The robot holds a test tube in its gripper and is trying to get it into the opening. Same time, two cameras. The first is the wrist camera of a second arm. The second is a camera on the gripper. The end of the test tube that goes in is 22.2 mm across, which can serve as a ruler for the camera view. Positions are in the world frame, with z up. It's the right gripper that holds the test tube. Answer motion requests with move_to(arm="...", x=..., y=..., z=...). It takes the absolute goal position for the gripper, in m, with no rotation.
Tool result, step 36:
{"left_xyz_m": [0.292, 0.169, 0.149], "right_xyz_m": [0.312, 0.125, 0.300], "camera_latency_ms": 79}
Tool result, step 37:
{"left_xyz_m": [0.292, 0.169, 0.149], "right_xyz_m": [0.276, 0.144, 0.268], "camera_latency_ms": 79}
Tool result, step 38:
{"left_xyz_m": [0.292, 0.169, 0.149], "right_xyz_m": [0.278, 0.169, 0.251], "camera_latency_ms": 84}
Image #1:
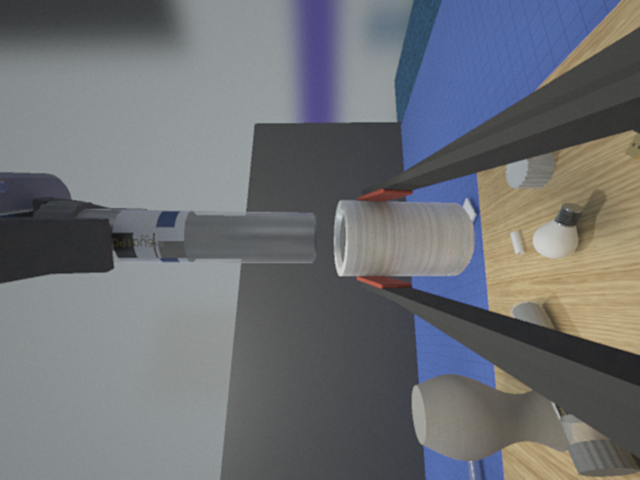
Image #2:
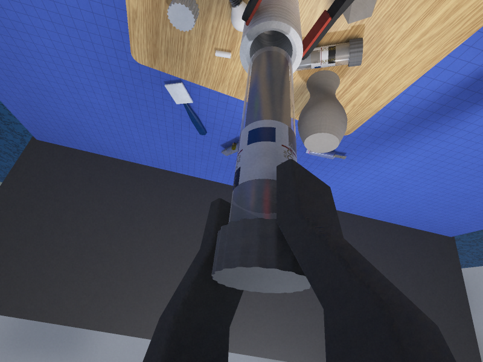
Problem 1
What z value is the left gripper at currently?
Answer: 0.149
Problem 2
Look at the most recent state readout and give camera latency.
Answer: 84 ms
